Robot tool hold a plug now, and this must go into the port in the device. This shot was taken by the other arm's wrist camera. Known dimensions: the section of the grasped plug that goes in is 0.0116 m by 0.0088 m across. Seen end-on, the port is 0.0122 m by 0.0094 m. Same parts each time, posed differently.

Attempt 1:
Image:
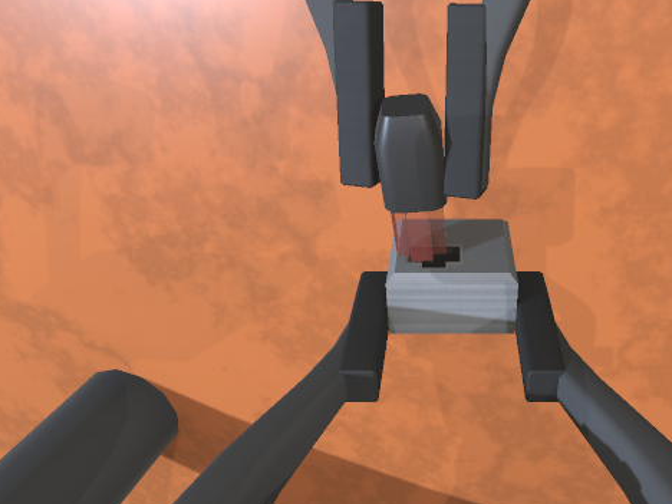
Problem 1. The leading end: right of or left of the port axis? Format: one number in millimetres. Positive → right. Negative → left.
-2.9
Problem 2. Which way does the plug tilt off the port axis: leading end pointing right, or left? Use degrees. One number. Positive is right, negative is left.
+4
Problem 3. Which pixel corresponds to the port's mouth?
[434, 254]
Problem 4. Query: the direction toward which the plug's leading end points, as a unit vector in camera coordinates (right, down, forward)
[0.06, 0.76, 0.64]

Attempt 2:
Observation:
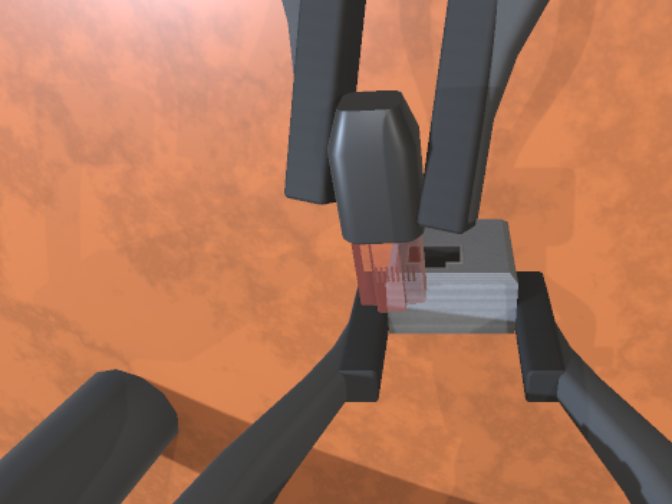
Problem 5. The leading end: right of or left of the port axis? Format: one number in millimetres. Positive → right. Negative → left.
-8.6
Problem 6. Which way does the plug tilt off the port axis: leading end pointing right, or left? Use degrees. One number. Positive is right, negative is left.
+3
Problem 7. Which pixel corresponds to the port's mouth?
[434, 254]
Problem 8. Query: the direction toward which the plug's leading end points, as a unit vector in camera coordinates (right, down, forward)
[0.05, 0.85, 0.53]

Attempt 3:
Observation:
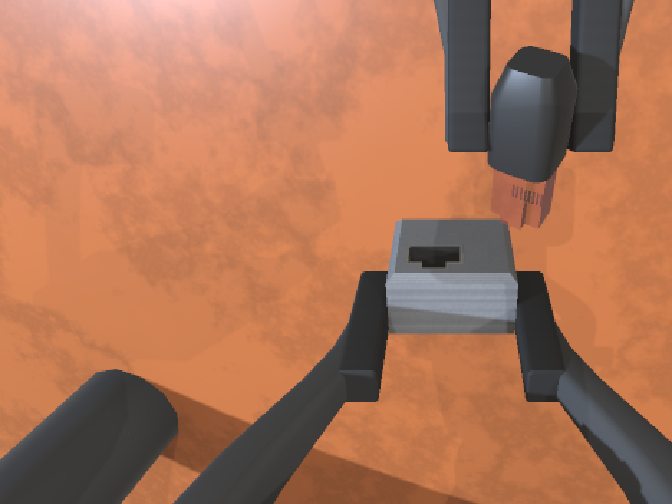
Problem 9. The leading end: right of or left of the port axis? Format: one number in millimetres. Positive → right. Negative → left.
+19.5
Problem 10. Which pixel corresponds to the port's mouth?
[434, 254]
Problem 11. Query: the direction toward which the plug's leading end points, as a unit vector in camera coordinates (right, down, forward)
[0.00, 0.69, 0.73]

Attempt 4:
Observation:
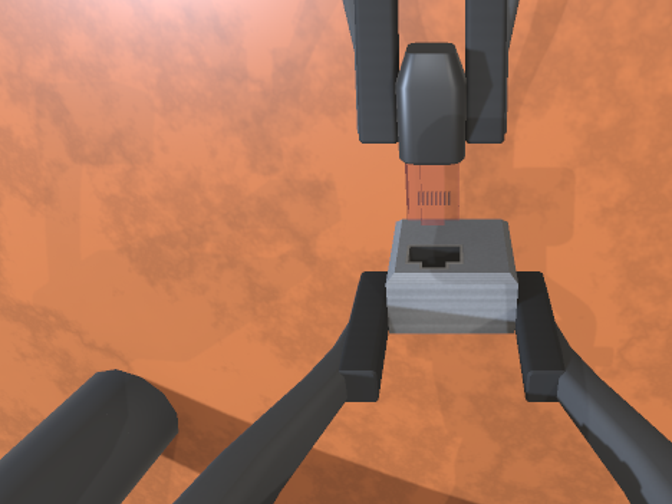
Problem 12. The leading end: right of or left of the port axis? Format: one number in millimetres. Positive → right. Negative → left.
0.0
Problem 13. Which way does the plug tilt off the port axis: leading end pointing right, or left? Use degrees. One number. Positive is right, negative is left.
0
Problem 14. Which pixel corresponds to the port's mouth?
[434, 254]
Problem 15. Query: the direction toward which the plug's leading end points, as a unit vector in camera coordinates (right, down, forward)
[0.00, 0.85, 0.53]

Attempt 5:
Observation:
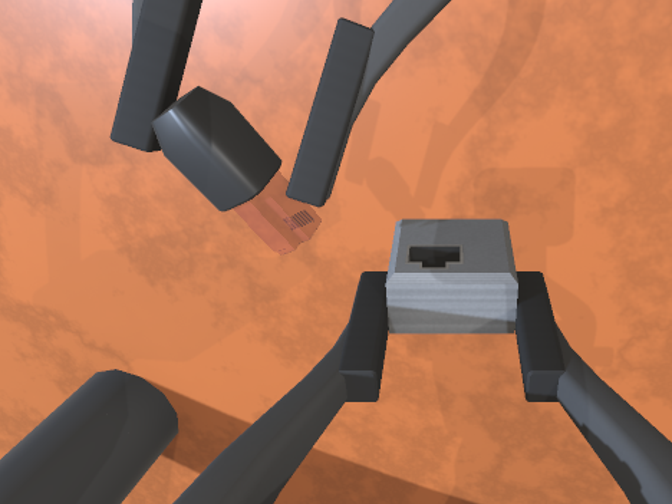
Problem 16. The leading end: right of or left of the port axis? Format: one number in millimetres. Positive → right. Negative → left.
-30.6
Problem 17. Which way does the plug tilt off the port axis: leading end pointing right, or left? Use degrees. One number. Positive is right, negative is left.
+32
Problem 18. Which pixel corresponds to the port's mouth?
[434, 254]
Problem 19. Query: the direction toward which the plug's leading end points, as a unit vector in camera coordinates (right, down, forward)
[0.53, 0.70, 0.49]

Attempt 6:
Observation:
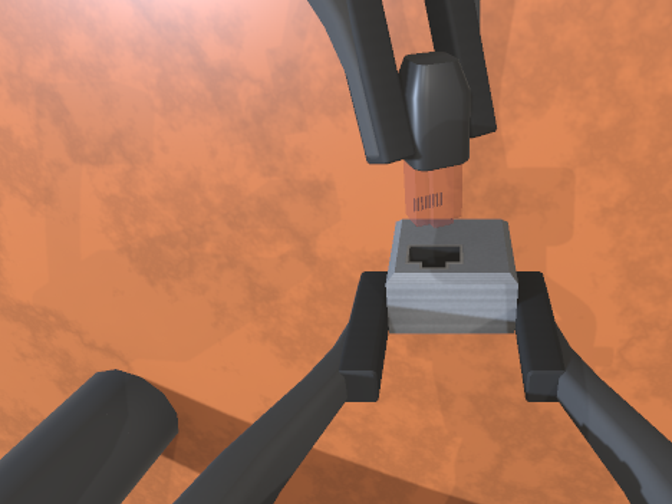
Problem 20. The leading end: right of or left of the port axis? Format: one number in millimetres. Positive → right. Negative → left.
0.0
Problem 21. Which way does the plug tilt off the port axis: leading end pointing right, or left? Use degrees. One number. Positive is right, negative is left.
0
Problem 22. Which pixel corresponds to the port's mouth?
[434, 254]
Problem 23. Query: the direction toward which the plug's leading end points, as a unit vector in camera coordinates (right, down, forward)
[0.00, 0.85, 0.53]

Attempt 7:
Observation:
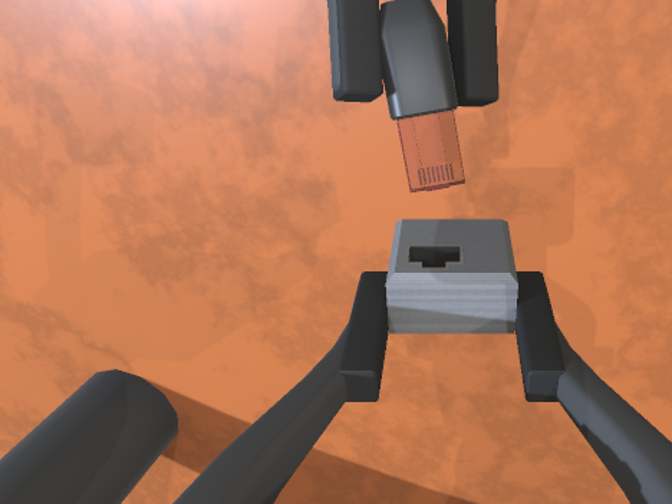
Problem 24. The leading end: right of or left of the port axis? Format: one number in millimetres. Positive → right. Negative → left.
+1.0
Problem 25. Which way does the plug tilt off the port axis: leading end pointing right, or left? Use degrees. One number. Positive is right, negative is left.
+9
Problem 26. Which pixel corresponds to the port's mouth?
[434, 254]
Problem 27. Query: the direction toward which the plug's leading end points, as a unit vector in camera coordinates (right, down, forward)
[0.17, 0.96, 0.23]

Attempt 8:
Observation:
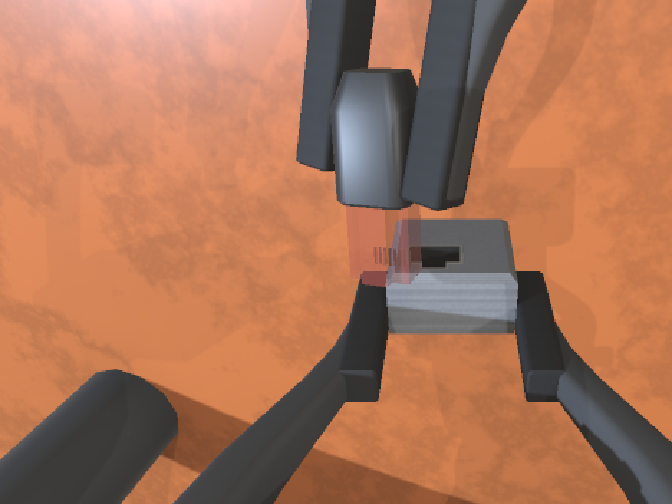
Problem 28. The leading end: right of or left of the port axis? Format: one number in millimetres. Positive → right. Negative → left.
-10.2
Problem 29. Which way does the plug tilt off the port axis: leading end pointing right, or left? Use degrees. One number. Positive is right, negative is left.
-1
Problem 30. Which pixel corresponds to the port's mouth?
[434, 254]
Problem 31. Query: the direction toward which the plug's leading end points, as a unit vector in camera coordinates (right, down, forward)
[0.00, 0.93, 0.36]
